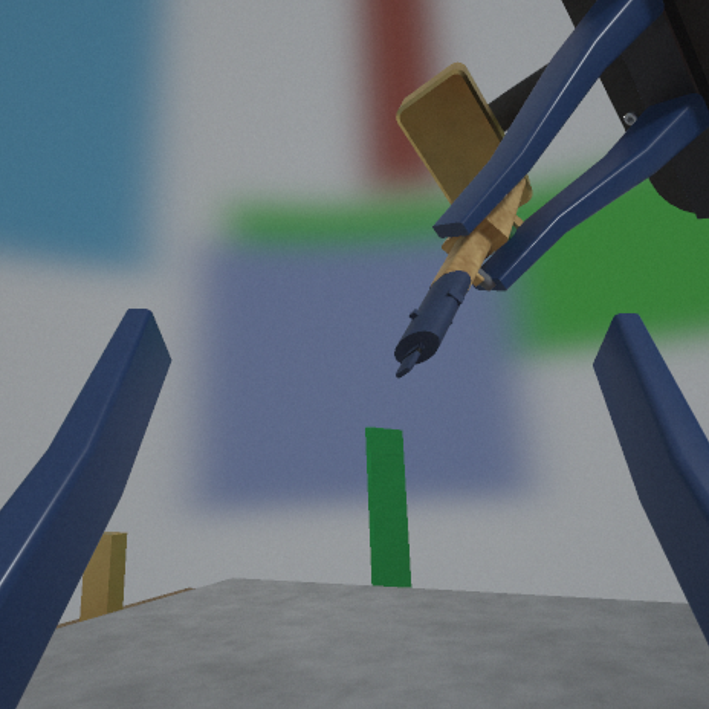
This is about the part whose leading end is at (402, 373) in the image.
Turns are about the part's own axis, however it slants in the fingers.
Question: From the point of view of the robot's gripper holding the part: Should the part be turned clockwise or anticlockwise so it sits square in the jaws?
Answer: Anticlockwise

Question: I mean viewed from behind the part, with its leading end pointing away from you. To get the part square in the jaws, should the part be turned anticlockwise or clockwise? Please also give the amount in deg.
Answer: Anticlockwise, 18 degrees

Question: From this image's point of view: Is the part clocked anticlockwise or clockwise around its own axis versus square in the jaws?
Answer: Anticlockwise

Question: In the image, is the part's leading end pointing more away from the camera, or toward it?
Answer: Toward
